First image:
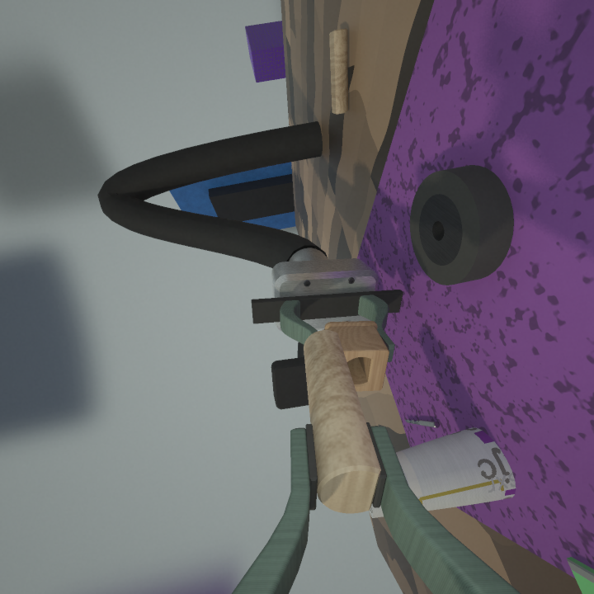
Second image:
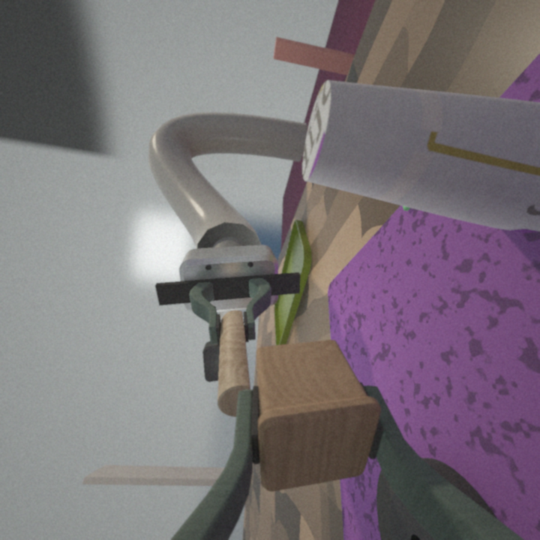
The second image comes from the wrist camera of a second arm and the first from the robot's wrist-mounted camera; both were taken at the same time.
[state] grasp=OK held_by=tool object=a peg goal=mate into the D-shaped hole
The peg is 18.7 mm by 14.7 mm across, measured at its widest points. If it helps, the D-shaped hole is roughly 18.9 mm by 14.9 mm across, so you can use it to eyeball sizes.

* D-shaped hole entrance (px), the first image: [359, 372]
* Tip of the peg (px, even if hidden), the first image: [324, 346]
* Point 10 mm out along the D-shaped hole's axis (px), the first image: [365, 386]
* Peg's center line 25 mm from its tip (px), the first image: [332, 386]
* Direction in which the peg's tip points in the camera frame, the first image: [-0.03, -0.41, 0.91]
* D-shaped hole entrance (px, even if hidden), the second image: [295, 373]
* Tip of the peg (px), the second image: [239, 402]
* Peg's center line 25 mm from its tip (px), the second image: [237, 361]
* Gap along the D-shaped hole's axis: 10 mm
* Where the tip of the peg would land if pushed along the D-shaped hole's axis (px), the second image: [240, 425]
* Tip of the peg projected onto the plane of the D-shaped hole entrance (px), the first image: [321, 334]
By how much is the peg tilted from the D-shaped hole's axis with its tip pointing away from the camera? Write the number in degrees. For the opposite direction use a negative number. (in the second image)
-2
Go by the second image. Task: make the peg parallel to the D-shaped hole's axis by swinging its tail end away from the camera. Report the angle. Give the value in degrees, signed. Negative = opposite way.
-2
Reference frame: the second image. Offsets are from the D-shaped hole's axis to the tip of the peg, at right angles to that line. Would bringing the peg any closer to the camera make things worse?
No
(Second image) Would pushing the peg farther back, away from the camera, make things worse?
Yes
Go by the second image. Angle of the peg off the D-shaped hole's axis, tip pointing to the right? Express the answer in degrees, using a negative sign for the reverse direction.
1
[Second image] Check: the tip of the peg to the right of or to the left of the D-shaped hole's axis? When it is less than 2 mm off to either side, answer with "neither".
Left
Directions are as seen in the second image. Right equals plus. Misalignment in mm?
-24 mm
